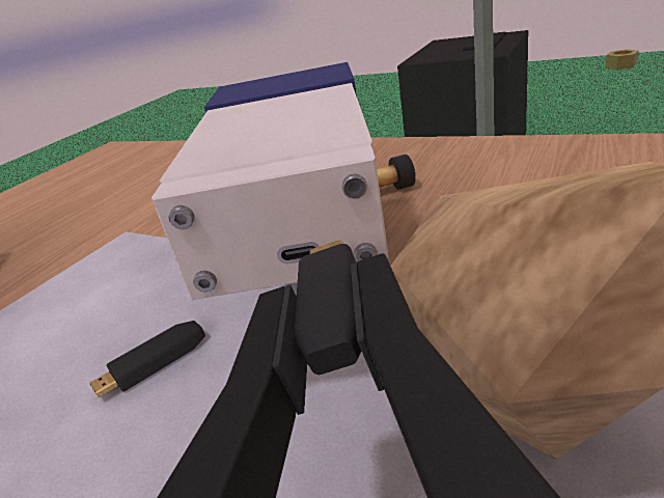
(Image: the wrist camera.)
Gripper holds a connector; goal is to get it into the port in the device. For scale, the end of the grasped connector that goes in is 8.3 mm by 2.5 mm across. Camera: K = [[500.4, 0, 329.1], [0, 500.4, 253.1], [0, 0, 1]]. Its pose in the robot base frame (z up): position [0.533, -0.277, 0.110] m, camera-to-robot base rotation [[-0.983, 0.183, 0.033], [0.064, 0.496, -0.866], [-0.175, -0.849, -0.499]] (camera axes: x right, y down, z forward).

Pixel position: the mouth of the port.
(299, 253)
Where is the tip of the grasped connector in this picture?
(327, 248)
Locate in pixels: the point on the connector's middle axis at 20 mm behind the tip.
(329, 294)
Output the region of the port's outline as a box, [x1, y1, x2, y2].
[281, 245, 317, 260]
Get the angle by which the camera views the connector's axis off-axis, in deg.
26
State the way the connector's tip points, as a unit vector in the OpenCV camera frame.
[-0.02, -0.45, 0.90]
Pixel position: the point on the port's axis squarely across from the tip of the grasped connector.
(298, 266)
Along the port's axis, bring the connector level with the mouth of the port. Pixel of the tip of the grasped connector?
(326, 236)
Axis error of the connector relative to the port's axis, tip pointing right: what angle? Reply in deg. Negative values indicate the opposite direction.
1
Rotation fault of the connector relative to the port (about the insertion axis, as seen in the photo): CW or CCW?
CCW
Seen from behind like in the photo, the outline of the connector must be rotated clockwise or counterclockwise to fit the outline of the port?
clockwise
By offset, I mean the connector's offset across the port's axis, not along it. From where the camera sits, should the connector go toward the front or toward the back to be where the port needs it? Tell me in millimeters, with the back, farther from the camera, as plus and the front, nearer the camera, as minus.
+4.5 mm
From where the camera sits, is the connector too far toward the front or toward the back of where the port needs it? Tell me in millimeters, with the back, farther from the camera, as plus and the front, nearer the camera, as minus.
-4.5 mm
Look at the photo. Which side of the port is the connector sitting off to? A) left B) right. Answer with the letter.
B
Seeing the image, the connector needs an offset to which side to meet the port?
The left
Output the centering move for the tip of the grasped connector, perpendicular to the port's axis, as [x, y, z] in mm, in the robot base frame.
[7.3, -0.2, -3.3]
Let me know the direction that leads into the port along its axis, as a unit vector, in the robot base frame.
[-0.03, -1.00, 0.00]
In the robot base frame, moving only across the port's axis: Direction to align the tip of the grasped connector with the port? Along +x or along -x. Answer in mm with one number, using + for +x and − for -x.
7.3
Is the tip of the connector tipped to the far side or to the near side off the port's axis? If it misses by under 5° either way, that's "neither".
neither
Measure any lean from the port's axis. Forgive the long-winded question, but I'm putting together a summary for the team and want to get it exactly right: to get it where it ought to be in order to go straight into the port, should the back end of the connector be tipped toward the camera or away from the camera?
Away
